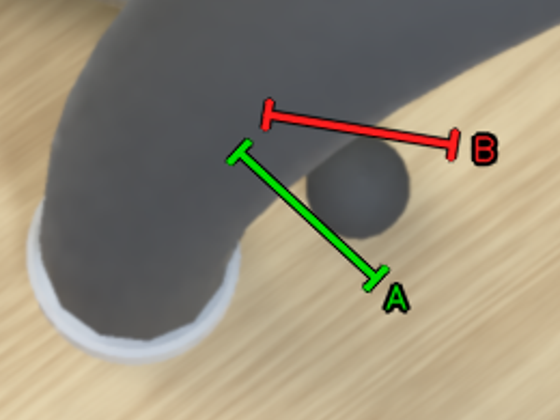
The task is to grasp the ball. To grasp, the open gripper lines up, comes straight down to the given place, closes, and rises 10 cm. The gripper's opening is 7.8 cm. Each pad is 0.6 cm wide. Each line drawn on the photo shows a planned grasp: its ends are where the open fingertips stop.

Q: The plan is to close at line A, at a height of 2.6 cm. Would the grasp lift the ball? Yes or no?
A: No
